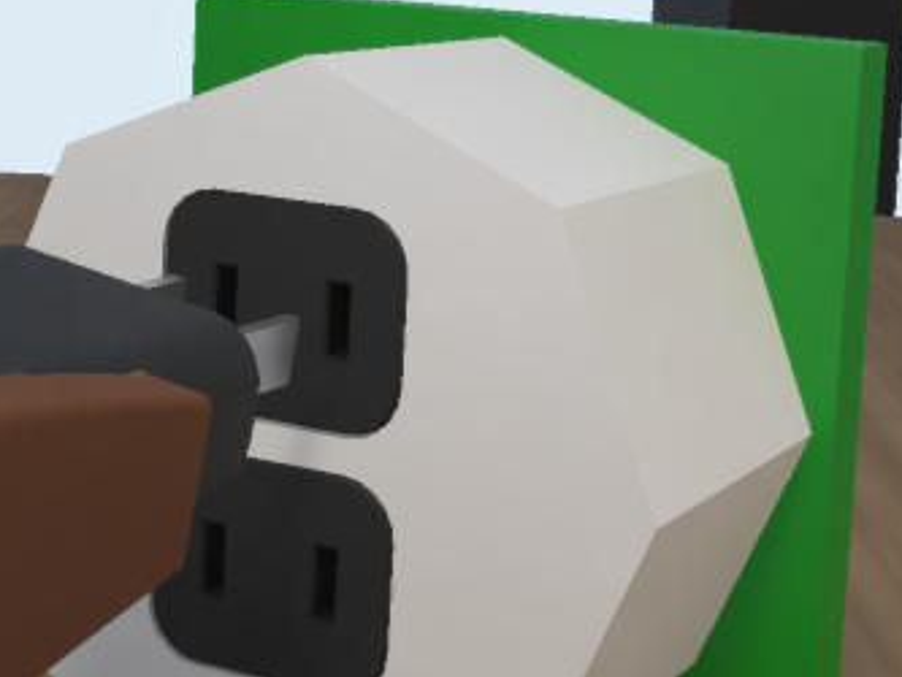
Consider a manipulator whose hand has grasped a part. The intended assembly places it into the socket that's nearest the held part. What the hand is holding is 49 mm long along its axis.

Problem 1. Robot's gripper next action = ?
Roll the part 8.7 degrees anticlockwise, as seen from its back end. Then guide it straight in.
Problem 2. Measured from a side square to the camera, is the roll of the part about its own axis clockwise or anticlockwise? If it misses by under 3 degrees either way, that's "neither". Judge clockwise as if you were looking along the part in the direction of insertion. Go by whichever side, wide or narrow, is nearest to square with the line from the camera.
Clockwise
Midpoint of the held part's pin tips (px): (232, 327)
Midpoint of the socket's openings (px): (279, 312)
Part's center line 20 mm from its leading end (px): (103, 364)
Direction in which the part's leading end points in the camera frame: [0.46, -0.06, 0.89]
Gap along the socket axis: 9 mm
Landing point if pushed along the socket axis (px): (281, 313)
